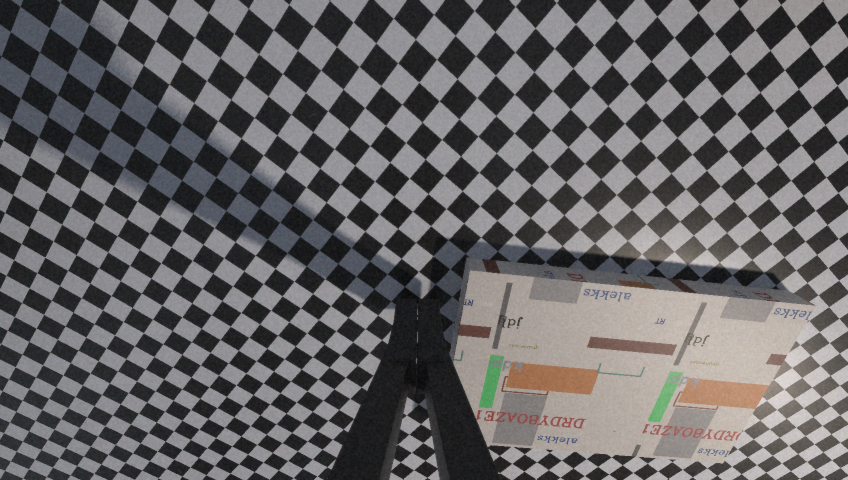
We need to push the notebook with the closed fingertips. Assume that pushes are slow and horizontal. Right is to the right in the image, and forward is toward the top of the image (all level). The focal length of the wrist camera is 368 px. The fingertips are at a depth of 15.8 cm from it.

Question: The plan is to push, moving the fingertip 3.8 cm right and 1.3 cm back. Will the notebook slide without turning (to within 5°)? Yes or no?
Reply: Yes

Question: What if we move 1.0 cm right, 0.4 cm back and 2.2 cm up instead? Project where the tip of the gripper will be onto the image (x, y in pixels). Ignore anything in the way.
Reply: [444, 354]
